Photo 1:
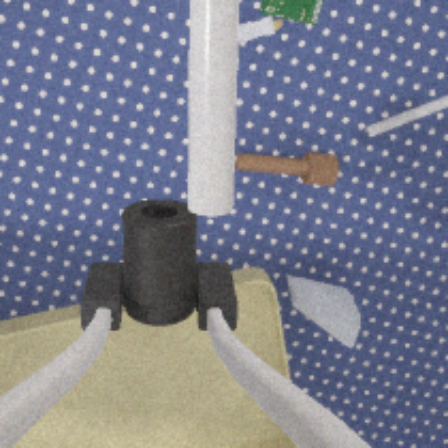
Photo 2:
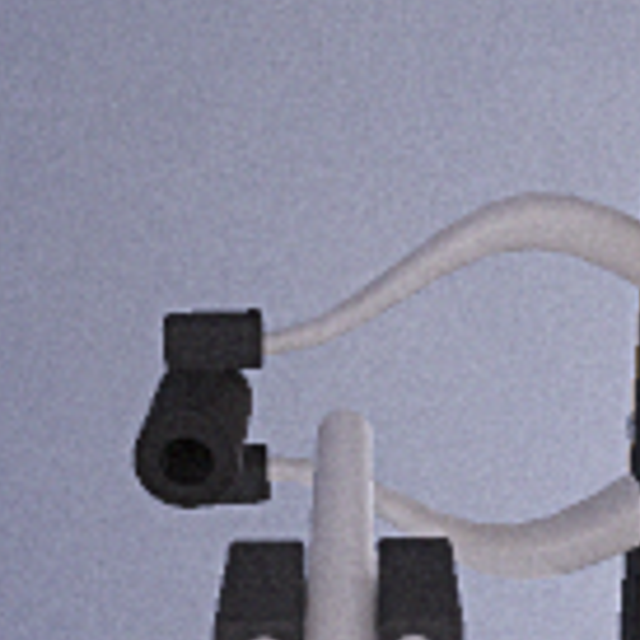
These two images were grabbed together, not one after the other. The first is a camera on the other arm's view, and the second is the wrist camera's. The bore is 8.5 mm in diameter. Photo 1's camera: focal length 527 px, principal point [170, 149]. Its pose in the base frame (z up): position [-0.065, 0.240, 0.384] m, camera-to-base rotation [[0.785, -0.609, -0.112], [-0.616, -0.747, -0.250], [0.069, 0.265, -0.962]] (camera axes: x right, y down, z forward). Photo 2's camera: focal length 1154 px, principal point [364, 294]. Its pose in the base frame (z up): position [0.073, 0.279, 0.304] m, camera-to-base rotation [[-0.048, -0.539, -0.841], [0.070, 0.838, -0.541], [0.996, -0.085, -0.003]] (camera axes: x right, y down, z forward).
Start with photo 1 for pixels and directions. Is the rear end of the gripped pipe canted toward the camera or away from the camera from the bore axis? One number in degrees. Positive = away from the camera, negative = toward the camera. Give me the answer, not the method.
0
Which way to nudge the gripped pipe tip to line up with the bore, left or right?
Left
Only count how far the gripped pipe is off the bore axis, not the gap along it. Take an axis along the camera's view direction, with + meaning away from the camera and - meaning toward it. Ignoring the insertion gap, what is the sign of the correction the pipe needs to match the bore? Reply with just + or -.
+
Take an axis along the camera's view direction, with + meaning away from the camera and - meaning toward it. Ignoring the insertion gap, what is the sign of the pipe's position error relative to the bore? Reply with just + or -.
-
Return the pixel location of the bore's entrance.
[159, 211]
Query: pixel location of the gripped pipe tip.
[210, 207]
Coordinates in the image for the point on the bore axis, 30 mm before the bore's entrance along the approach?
[158, 75]
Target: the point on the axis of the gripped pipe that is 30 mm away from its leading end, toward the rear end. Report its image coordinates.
[213, 29]
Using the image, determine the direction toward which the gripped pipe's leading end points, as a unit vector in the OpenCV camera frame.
[0.00, 0.97, 0.25]
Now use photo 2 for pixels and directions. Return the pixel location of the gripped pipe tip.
[343, 433]
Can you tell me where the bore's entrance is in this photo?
[186, 461]
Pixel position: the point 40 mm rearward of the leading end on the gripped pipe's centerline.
[341, 594]
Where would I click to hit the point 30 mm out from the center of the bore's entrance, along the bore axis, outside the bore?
[154, 570]
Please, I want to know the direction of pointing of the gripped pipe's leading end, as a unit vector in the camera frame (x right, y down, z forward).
[-0.01, -0.33, 0.95]
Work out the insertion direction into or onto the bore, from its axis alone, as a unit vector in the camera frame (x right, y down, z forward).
[-0.01, -0.33, 0.95]
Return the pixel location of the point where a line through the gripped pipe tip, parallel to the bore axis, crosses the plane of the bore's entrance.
[344, 404]
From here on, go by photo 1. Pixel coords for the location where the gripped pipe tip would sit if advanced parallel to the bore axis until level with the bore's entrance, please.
[209, 261]
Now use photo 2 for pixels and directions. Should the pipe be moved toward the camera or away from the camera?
away from the camera
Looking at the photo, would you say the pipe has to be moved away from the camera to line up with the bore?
Yes
